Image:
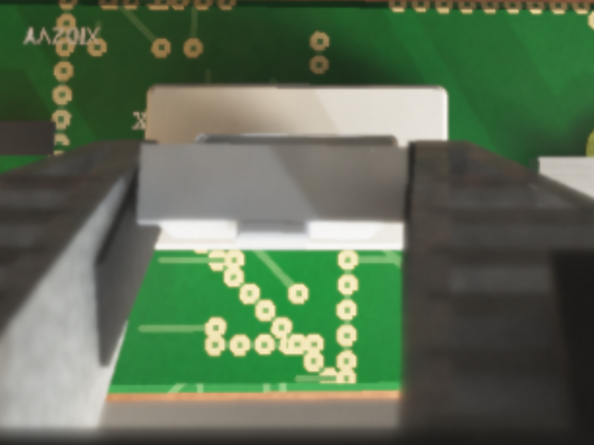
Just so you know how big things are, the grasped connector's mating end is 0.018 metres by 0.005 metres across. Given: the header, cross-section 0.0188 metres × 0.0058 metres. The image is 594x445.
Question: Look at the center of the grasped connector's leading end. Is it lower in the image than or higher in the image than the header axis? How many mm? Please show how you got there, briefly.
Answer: Leading end at [272, 209], header at [296, 165]
Gap along the axis ≈ 1.3 mm
Pushed straight in, it lands at [273, 209]
Its miss has a component of 44.1 px toward the bottom of the picture
Scale that way ≈ 11.19 px/mm
Offset = 44.1 / 11.19 = 3.9 mm
Answer: 3.9 mm lower
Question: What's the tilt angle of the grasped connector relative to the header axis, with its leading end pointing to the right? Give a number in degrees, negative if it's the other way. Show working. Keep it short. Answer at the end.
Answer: Leading end at [272, 209]
20 mm back along its center line: [274, 190]
If it were straight, that would be at [264, 215]
The difference has a component of 9.4 px to the right
At about 13.03 px/mm, that's 9.4 / 13.03 = 0.7 mm
Its back end leans asin(0.7 / 20) = 2° that way, so its leading end points to the left
Answer: -2
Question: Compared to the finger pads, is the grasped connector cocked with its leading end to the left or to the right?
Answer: Left
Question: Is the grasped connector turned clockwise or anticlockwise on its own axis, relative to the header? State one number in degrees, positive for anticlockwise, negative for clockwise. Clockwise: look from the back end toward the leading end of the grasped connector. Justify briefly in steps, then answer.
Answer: Across its leading end, its midline runs from [171, 209] to [371, 210]
Matched to the header, that would run from [171, 209] to [371, 209]
So it's rolled about 0°
Answer: 0
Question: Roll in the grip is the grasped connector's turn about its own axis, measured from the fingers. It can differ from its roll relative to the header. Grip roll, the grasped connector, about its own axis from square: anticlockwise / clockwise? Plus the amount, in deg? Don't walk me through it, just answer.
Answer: 0°
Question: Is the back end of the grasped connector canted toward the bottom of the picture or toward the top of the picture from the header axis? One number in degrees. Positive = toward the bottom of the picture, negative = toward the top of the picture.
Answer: -5
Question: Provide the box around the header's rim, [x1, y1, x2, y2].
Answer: [192, 133, 398, 197]
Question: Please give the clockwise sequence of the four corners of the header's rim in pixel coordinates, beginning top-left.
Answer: [194, 133], [398, 134], [398, 197], [192, 197]
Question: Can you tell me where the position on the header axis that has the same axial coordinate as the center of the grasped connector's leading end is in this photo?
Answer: [296, 165]
